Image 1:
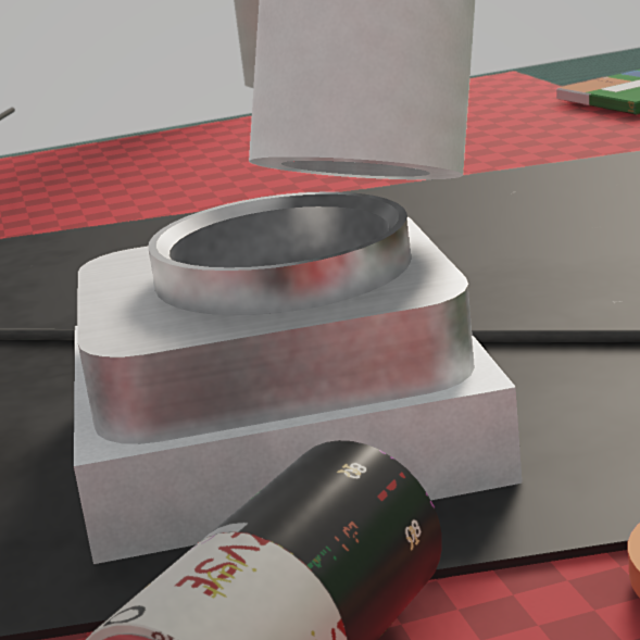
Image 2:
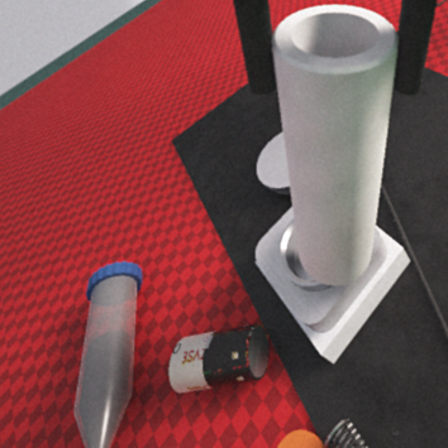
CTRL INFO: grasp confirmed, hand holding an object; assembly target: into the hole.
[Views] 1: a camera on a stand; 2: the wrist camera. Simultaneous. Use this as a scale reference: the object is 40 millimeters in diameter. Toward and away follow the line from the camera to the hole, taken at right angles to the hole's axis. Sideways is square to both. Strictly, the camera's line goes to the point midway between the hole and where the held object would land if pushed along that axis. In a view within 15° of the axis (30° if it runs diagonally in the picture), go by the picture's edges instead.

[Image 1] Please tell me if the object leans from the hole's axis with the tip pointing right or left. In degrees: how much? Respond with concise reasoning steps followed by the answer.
Tip at x=355, y=168
20 mm back along its center line: x=363, y=61
If it were straight, that would be at x=344, y=61
The difference has a component of 20.3 px right
At about 5.45 px/mm, that's 20.3 / 5.45 = 3.7 mm
Its back end leans asin(3.7 / 20) = 11° that way, so its tip points left
Final answer: 11° left

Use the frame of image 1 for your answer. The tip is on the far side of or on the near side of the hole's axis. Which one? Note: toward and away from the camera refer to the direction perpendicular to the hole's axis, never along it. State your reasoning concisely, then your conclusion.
Image 1: tip at x=355, y=168, hole at x=277, y=227
Image 2: tip at x=335, y=246, hole at x=315, y=241
Let g be the gap along the axis, d the offset away from image 1's camera, and s the offset to the right in image 1
s ≈ 15.7 mm
In image 1 it looks 9.0 mm out along the axis: 0.96 g + 0.27 d - 0.01 s = 9.0
In image 2 it looks 6.1 mm across the axis (right is positive): 1.0 d - 0.1 s = 6.1
Solving: g = 7.4 mm, d = 7.7 mm
Final answer: far side

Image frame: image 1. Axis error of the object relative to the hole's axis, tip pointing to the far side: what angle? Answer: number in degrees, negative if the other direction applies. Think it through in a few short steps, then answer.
If it were straight, the object would be seen about 76° from end-on
It's seen about 95° from end-on
Its back end leans 95 - 76 = 19° to the far side, so its tip points to the near side
Final answer: -19

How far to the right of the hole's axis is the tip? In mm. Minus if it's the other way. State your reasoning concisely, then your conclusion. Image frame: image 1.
Tip at x=355, y=168, hole at x=277, y=227
Gap along the axis ≈ 7.3 mm
Pushed straight in, it lands at x=359, y=206
Its miss has a component of 84.4 px right
Scale that way ≈ 5.39 px/mm
Offset = 84.4 / 5.39 = 15.7 mm
Final answer: 15.7

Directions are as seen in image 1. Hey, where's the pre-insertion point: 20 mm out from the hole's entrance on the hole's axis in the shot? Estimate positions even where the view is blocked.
x=263, y=120

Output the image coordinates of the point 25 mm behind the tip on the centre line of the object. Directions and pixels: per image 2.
x=335, y=221

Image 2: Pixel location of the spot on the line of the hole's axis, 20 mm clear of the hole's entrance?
x=301, y=225

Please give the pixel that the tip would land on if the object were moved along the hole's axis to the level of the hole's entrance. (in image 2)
x=339, y=252
